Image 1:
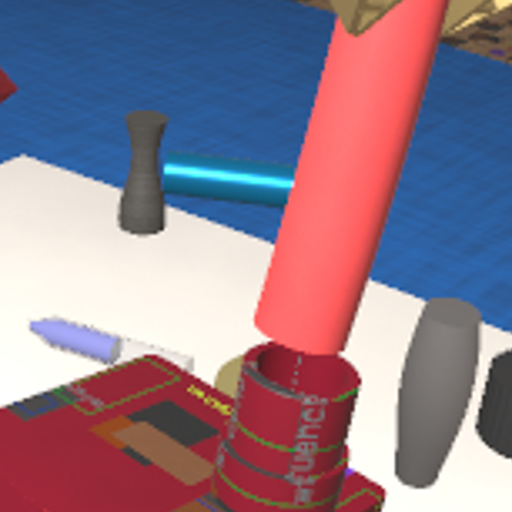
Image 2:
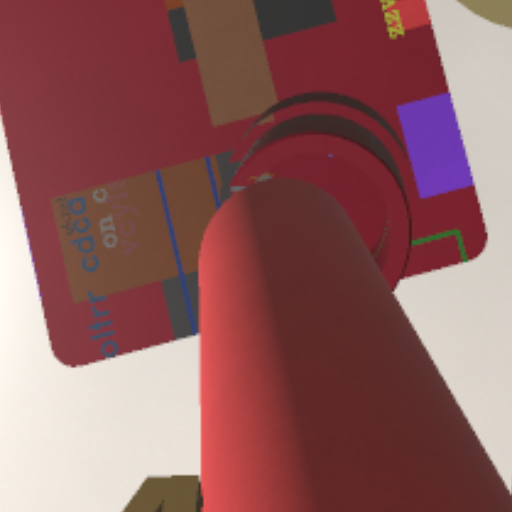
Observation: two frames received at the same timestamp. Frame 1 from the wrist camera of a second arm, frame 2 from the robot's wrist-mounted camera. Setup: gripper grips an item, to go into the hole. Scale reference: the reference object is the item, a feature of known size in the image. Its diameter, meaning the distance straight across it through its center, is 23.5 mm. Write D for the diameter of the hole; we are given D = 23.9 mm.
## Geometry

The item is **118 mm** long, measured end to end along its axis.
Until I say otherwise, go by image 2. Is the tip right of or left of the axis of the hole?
Left
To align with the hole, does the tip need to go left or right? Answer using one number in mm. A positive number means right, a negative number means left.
5
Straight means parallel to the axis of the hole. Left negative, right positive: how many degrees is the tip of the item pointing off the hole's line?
-7.3°
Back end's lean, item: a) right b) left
a
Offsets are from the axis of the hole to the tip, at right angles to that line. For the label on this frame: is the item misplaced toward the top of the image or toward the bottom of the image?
Bottom
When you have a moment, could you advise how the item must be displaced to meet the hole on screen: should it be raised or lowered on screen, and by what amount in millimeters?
Raised, 1 mm
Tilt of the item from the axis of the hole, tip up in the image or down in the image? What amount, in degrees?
0.2 degrees up
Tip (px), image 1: (299, 332)
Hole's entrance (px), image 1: (302, 368)
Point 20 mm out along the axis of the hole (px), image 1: (317, 296)
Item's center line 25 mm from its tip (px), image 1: (329, 236)
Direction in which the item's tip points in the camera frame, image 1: [-0.19, 0.90, 0.39]
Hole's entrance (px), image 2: (314, 231)
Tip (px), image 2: (280, 261)
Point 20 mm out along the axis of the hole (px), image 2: (311, 265)
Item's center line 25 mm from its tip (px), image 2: (294, 313)
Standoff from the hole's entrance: 12 mm
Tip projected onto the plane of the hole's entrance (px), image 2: (284, 241)
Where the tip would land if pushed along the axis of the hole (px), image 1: (290, 374)
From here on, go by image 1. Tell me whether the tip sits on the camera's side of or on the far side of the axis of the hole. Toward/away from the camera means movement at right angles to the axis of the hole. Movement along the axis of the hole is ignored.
Camera's side
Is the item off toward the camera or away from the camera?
toward the camera
